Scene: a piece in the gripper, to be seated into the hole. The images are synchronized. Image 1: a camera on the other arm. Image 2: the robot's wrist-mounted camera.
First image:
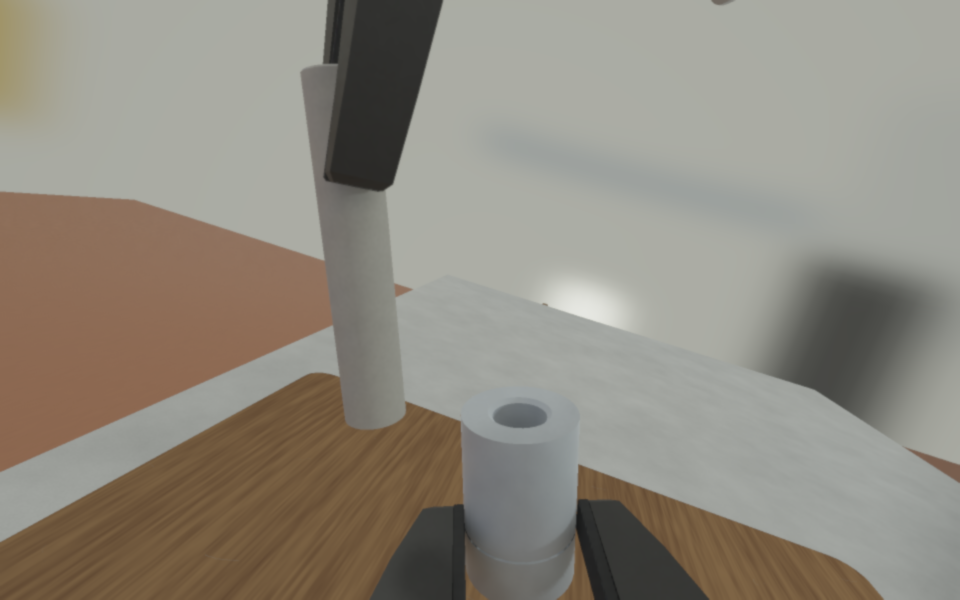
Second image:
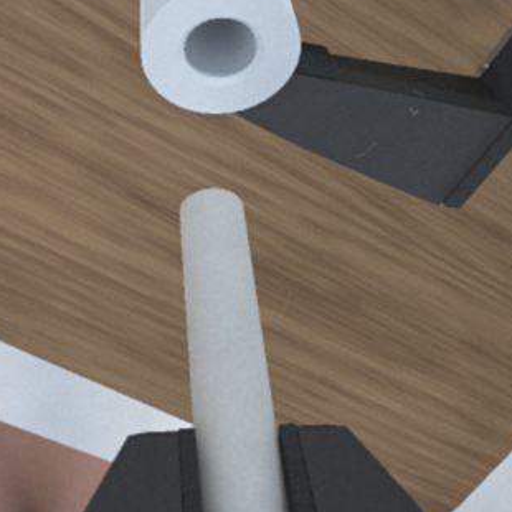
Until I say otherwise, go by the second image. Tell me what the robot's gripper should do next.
Shift the piece 5.1 mm right and 30.6 mm to the near side. Then guide it straight in.
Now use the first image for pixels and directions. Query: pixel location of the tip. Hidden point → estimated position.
x=375, y=413
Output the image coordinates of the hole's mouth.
x=519, y=411
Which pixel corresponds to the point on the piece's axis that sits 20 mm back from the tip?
x=365, y=315
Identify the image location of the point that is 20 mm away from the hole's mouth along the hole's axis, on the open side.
x=519, y=325
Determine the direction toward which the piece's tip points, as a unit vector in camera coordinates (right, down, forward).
[0.04, 0.96, 0.26]
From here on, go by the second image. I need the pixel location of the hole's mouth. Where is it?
x=221, y=52
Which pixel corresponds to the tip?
x=211, y=210
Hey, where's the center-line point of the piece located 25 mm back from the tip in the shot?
x=224, y=329
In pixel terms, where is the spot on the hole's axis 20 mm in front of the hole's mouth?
x=233, y=133
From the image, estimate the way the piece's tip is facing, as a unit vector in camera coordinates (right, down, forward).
[-0.05, -0.64, 0.76]
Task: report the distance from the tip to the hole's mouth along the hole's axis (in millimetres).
6.1
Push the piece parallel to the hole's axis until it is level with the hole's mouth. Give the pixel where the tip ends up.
x=208, y=186
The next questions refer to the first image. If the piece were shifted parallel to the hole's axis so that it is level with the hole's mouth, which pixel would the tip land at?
x=378, y=441
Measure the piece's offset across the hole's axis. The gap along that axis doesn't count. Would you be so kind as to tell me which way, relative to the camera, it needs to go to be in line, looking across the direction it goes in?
Away from the camera
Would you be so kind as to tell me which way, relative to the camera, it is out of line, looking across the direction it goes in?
Toward the camera
